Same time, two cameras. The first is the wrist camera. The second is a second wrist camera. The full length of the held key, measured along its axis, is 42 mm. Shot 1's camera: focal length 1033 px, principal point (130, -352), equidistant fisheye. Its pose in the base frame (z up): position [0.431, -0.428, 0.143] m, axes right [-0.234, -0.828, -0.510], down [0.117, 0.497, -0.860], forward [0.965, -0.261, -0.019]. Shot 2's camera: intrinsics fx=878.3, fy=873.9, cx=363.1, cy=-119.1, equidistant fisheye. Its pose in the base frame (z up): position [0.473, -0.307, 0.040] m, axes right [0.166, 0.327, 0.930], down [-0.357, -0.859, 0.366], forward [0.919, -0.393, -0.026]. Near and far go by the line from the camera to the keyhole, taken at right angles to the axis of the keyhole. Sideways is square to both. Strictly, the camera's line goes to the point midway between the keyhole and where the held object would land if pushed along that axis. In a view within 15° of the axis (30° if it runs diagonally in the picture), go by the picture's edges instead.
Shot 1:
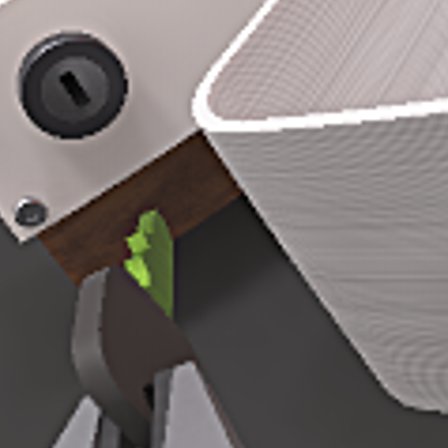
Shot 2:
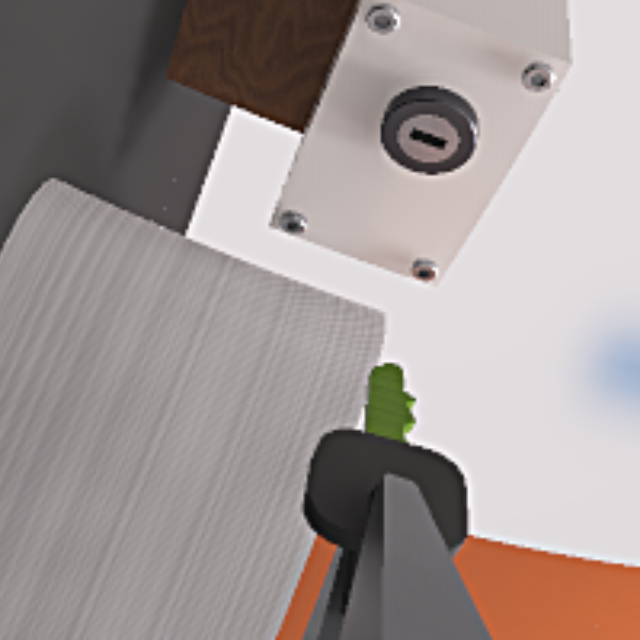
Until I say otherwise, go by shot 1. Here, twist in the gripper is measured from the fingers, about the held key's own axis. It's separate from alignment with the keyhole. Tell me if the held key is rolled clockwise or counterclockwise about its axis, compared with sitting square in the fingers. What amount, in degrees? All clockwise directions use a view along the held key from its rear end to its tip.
6° counterclockwise
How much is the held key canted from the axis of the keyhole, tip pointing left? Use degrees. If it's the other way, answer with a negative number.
-19
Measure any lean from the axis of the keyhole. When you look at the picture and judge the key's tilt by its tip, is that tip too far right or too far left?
The tip is too far right.
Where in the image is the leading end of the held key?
(152, 218)
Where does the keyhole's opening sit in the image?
(74, 90)
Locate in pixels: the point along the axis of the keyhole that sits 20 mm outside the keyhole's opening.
(95, 122)
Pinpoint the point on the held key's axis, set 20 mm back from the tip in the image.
(147, 305)
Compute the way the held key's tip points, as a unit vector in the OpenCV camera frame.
[0.05, -0.05, 1.00]
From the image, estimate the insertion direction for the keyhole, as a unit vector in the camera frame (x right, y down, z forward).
[-0.23, 0.12, 0.97]
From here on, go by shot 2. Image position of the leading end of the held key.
(392, 369)
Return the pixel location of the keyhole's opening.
(428, 139)
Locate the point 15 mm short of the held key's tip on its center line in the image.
(390, 423)
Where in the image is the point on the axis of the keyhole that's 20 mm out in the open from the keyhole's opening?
(417, 197)
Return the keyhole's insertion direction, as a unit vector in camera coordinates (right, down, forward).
[0.17, -0.36, 0.92]
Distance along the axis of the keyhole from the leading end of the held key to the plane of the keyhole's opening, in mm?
65 mm
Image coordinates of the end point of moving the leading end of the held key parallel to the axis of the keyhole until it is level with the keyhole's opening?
(433, 138)
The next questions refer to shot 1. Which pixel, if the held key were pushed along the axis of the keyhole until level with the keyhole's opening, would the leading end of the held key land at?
(68, 87)
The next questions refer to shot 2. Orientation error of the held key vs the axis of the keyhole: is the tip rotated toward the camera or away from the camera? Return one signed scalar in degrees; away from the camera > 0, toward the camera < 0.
19
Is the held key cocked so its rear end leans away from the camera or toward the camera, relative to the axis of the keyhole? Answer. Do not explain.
Toward
